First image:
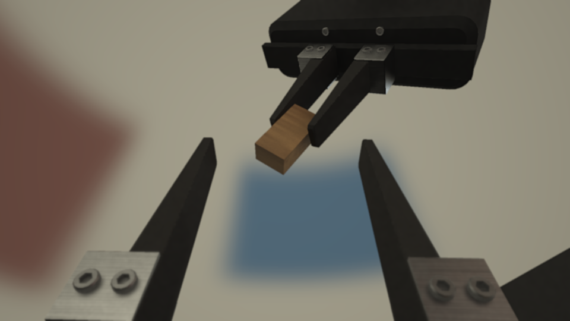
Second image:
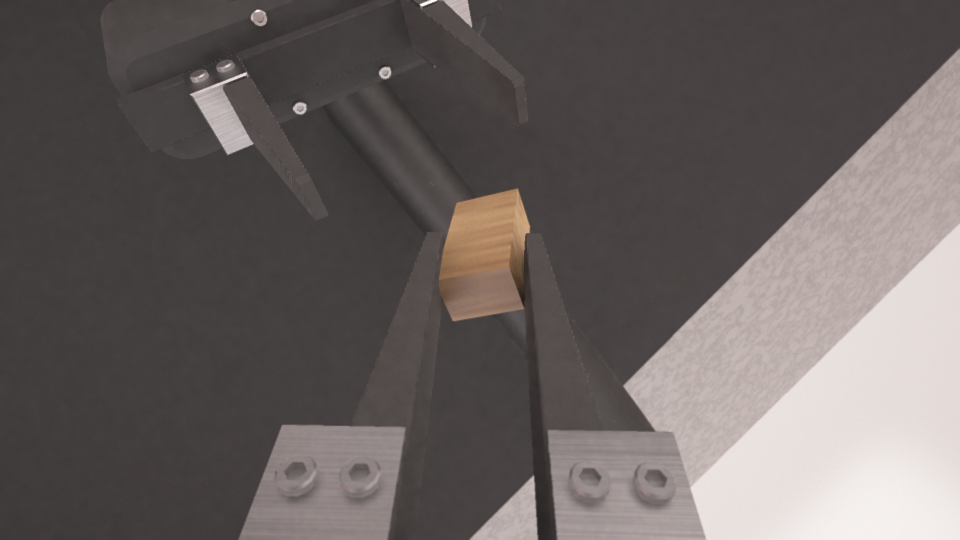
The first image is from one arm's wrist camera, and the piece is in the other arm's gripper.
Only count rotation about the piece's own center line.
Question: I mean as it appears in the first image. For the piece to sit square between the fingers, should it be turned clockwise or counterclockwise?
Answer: Counterclockwise
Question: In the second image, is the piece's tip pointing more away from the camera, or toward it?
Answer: Away
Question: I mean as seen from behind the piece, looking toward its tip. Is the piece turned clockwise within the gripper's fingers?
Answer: No
